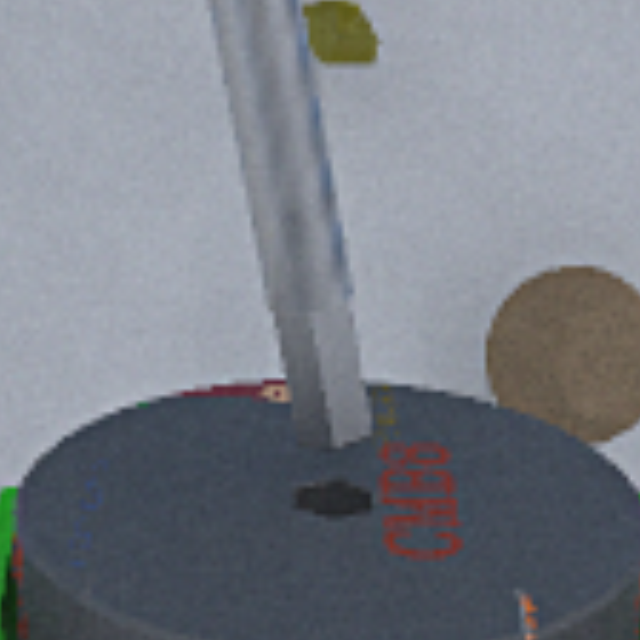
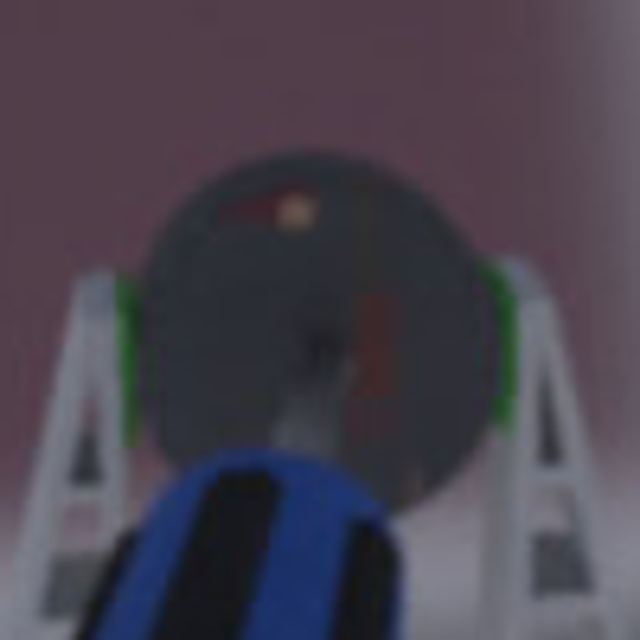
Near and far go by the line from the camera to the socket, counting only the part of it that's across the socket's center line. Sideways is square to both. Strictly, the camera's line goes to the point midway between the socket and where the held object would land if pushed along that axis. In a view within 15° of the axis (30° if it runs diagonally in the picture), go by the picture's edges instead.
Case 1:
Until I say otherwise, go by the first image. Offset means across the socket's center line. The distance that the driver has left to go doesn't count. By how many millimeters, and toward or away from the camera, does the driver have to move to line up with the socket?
3 mm toward the camera.
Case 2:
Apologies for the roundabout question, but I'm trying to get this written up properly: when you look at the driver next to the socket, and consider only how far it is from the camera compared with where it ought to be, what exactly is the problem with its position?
It's too far from the camera
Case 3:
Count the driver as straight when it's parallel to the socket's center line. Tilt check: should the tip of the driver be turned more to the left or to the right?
left
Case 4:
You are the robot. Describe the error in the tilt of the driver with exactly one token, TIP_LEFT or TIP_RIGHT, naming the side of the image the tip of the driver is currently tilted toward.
TIP_RIGHT
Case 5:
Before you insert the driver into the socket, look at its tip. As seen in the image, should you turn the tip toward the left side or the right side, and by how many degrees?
The left side, 11 degrees
